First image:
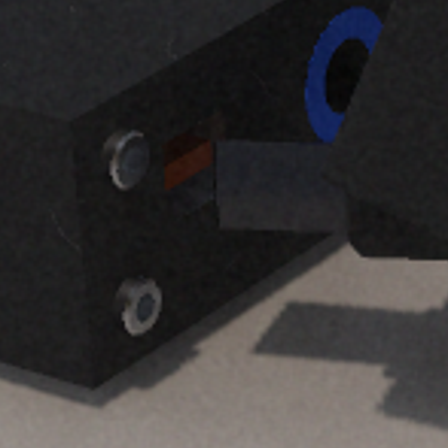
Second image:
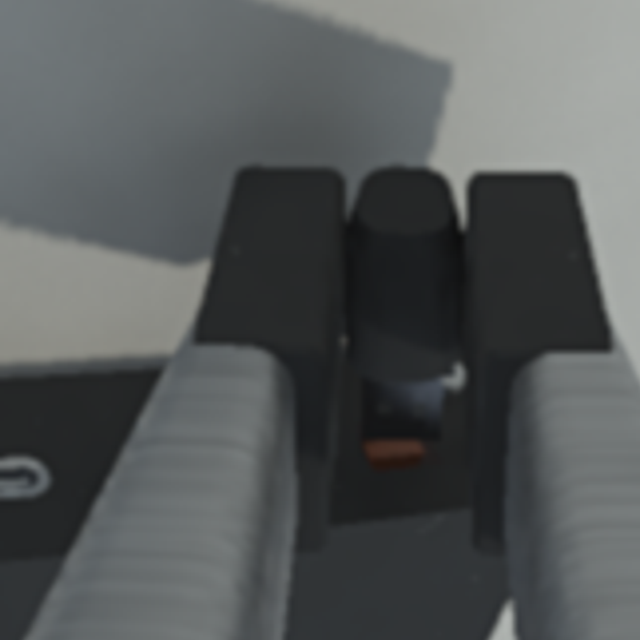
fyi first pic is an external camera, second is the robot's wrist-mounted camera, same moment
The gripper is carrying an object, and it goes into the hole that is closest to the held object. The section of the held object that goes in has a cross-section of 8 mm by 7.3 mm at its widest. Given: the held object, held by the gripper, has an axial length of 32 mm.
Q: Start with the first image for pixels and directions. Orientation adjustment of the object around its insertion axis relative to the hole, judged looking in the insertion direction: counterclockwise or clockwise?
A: counterclockwise

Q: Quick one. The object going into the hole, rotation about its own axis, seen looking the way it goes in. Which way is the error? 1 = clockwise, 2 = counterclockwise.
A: 1

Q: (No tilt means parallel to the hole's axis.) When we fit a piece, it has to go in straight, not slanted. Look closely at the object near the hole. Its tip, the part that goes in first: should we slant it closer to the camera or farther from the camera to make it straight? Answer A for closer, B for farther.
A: B

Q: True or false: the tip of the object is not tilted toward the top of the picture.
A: True

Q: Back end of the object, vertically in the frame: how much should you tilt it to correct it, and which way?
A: 12°, down
